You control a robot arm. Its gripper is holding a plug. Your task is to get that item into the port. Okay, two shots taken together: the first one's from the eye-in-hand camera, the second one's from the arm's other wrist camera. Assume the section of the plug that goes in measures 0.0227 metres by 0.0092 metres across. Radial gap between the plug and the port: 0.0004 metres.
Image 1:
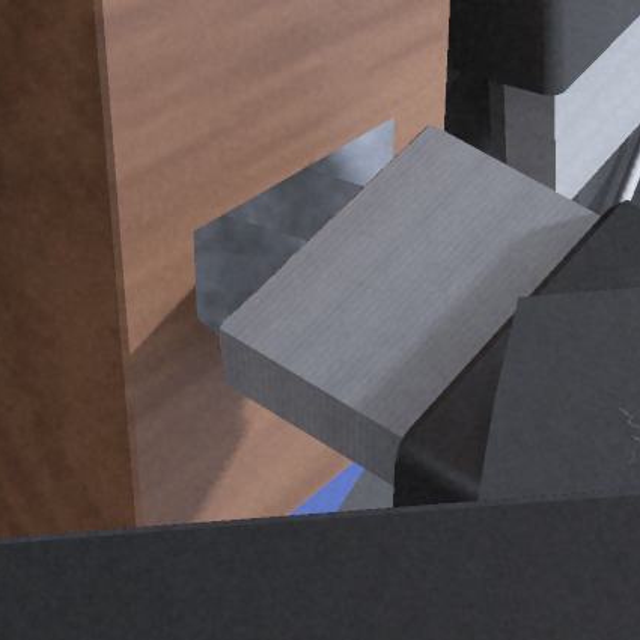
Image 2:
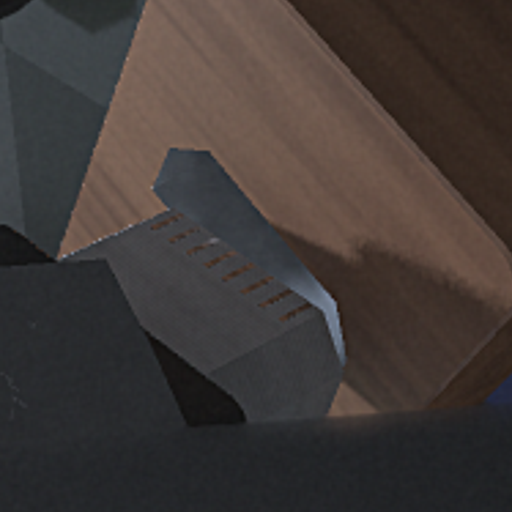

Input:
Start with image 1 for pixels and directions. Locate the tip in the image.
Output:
[327, 266]

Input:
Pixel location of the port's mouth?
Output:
[301, 237]

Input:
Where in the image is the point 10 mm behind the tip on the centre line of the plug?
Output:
[450, 337]

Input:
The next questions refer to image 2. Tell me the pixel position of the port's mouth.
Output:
[251, 259]

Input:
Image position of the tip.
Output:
[234, 302]

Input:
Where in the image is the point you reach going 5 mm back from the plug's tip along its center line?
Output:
[192, 324]

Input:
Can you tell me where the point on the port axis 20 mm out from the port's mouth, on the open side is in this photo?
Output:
[56, 369]

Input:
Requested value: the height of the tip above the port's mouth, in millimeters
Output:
3.8 mm

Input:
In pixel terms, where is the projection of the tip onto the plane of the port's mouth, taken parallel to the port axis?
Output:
[270, 281]

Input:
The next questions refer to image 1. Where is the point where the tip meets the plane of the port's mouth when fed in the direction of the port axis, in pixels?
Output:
[280, 251]

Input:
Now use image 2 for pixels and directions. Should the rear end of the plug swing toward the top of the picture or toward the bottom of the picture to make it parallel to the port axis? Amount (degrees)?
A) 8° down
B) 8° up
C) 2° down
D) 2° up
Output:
C

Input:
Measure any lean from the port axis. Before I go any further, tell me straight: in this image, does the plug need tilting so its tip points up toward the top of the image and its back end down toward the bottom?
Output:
Yes

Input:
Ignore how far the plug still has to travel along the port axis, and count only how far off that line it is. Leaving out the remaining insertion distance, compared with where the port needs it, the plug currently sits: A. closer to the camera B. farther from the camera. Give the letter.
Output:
A

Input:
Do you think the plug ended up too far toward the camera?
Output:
Yes

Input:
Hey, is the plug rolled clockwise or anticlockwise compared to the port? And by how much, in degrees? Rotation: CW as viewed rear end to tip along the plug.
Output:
Anticlockwise, 18°

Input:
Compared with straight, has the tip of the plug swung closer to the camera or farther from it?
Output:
farther

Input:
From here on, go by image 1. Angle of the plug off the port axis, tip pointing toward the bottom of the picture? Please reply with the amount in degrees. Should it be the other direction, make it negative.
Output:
-11
